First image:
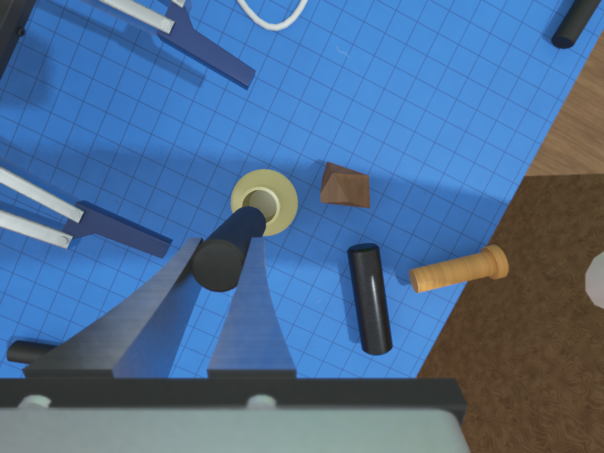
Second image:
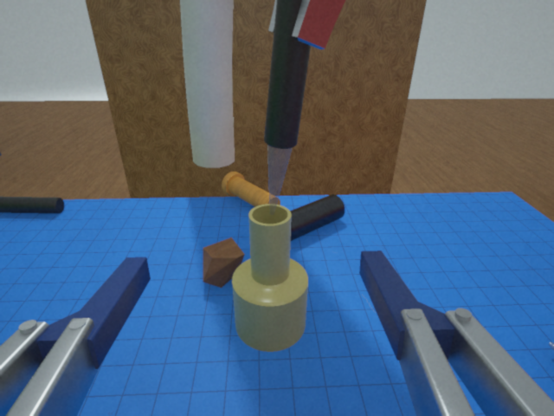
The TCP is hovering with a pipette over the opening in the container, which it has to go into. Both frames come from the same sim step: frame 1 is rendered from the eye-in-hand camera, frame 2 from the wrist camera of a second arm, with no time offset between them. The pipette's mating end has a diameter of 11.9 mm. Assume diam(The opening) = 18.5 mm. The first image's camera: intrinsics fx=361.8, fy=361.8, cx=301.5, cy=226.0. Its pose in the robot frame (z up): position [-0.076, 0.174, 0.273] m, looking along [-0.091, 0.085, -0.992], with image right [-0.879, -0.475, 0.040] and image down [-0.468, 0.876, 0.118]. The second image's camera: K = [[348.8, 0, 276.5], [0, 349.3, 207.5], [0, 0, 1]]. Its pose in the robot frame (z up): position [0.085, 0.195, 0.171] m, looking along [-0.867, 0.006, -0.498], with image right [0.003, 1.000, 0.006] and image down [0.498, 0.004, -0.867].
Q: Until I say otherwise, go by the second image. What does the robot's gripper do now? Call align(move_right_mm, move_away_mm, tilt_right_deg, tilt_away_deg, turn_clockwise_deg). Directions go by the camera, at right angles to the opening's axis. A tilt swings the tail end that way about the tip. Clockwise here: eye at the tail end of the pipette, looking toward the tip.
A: align(-1.0, -0.2, -6, 0, 0)
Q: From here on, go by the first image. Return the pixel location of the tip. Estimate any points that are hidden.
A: [258, 209]
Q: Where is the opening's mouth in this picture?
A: [259, 207]
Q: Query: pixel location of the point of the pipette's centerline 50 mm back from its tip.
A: [244, 229]
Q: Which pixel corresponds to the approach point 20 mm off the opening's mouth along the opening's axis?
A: [256, 210]
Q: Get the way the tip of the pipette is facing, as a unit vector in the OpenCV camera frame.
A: [0.00, -0.21, 0.98]
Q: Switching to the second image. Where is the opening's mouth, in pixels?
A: [270, 214]
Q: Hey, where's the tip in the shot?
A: [272, 213]
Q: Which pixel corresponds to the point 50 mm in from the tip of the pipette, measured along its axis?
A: [283, 116]
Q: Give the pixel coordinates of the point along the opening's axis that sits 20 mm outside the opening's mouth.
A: [269, 178]
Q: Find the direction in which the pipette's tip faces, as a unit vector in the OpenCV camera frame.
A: [-0.11, 0.87, 0.49]
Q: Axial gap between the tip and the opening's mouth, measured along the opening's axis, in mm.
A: 0.3 mm
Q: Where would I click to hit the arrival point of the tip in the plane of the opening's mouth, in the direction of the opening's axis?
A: [272, 214]
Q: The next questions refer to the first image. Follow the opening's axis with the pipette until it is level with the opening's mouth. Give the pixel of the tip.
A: [258, 209]
